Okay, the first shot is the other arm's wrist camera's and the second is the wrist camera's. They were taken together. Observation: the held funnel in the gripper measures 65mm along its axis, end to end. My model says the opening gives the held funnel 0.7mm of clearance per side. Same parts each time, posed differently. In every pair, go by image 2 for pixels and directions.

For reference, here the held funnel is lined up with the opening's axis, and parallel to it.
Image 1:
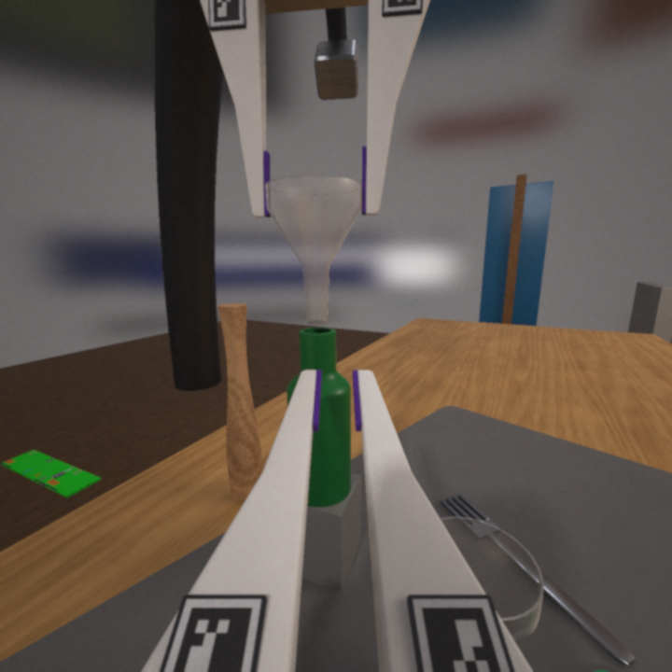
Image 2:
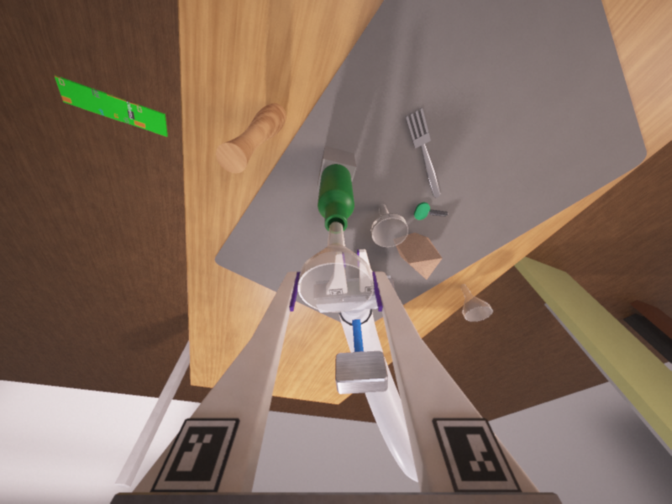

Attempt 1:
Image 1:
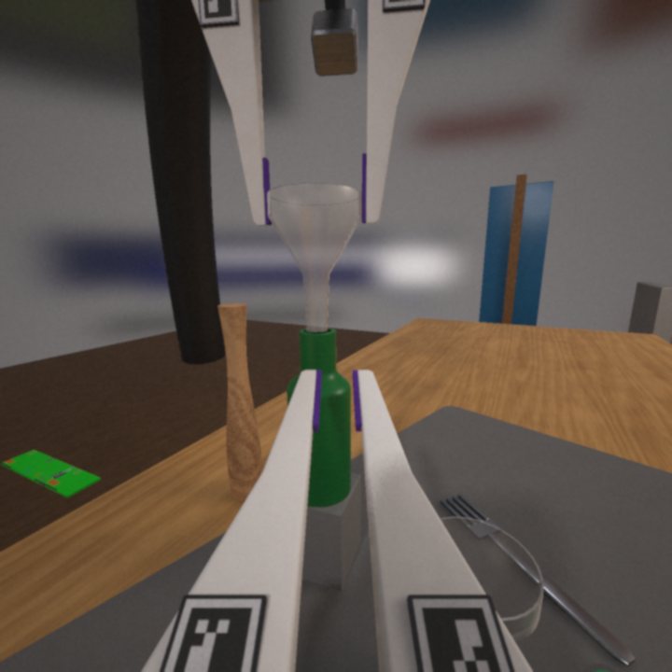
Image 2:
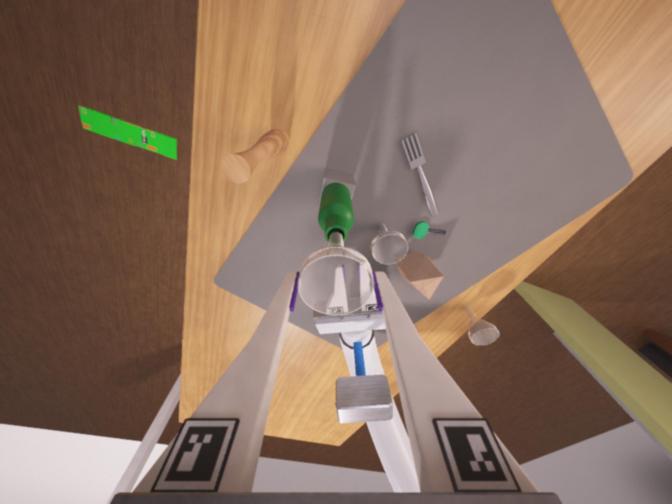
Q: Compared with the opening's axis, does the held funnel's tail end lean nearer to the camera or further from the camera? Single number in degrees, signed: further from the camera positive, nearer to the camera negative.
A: -3
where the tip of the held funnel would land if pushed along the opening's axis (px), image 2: (336, 237)
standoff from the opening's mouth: 0.4 mm
